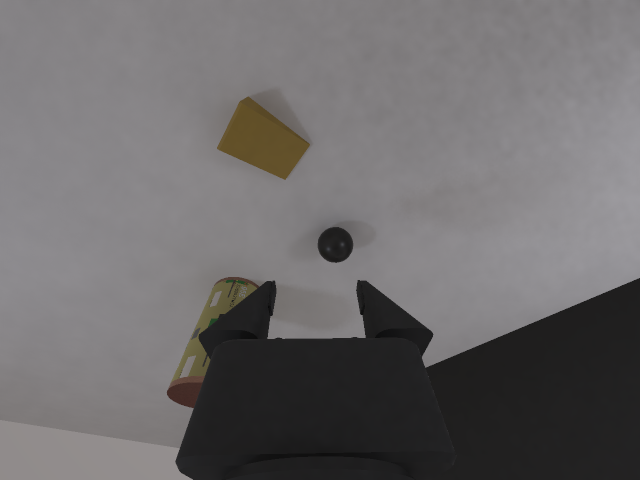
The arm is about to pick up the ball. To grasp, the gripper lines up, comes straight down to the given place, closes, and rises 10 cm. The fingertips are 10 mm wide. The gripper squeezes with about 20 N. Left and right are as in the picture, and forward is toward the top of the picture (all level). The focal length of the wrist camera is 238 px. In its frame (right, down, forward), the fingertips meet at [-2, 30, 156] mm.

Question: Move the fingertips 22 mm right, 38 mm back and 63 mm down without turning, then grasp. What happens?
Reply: The fingers miss it, and close on air.

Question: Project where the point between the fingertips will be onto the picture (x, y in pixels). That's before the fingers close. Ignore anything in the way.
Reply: [339, 261]
